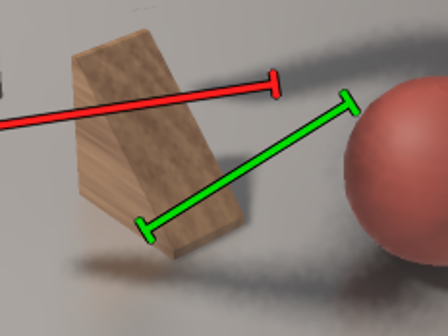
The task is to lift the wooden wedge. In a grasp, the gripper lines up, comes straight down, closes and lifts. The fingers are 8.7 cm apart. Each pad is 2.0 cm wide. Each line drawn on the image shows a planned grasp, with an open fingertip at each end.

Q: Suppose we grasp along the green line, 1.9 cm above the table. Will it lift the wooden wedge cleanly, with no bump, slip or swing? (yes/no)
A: no
